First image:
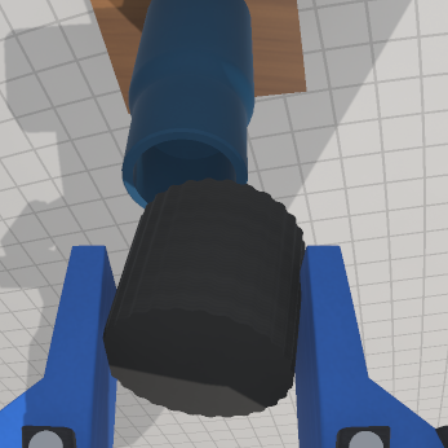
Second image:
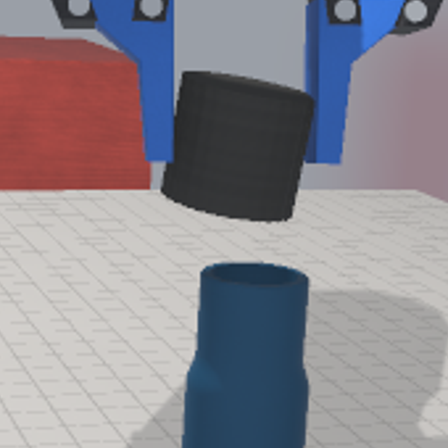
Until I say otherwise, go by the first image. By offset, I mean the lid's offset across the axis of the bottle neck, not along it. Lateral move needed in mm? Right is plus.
-7 mm

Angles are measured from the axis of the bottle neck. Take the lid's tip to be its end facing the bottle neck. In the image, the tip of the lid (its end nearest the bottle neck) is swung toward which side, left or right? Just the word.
right

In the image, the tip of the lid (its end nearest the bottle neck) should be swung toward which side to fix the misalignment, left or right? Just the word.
left

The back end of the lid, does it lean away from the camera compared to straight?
No

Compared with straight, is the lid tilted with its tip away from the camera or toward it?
It's tilted with its tip away from the camera.
